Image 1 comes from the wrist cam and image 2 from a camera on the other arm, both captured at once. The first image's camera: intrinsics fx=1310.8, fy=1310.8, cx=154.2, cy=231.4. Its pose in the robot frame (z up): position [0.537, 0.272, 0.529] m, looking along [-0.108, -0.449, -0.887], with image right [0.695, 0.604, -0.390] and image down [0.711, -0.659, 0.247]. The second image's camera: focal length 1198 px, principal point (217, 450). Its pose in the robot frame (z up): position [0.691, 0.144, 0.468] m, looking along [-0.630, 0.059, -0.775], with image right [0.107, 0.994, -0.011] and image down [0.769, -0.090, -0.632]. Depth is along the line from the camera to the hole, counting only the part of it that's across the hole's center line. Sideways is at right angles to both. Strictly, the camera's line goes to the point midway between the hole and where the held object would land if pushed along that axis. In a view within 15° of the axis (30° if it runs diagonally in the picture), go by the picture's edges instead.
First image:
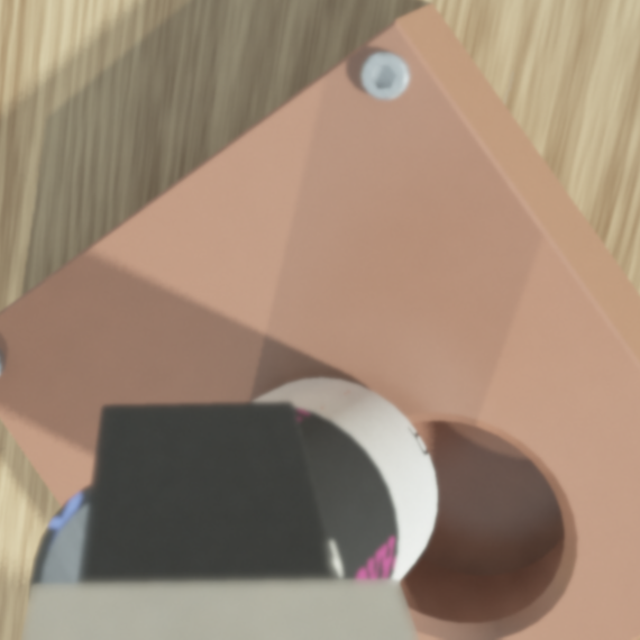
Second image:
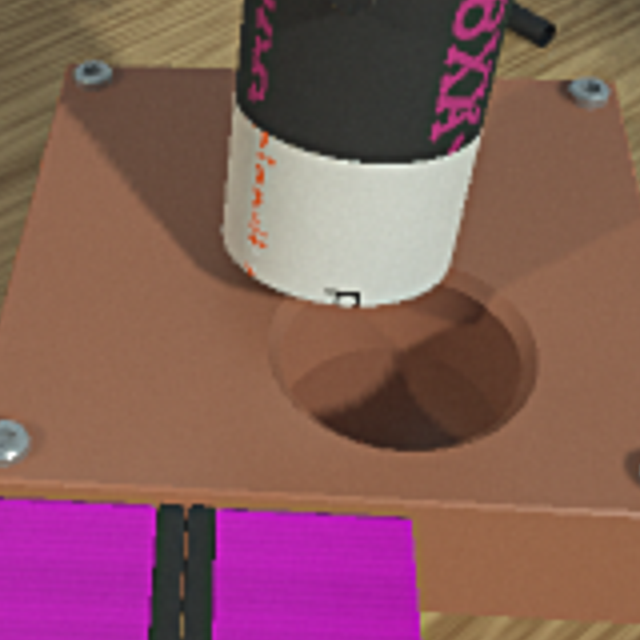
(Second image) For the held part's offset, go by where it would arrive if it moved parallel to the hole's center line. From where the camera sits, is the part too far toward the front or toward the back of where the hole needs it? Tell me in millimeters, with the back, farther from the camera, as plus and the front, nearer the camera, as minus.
+14.8 mm
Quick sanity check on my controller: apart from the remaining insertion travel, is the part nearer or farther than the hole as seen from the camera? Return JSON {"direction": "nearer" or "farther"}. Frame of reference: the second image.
{"direction": "farther"}
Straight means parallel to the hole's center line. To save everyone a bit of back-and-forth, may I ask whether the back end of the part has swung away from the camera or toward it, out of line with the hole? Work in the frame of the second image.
Away
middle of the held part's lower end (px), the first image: (328, 485)
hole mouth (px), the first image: (447, 529)
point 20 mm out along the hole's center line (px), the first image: (419, 594)
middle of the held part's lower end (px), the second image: (336, 242)
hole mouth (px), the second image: (401, 347)
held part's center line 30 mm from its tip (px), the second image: (369, 40)
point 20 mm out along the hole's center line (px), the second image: (419, 237)
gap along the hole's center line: 5.1 mm
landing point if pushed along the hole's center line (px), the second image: (333, 268)
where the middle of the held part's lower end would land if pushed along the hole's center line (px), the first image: (337, 471)
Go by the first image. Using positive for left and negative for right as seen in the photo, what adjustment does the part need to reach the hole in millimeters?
-18.3 mm
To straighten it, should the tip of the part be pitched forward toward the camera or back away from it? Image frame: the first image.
The tip should be pitched forward toward the camera.
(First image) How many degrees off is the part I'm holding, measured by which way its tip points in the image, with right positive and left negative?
6°
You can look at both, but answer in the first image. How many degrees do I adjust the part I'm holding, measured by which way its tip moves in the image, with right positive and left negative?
-6°
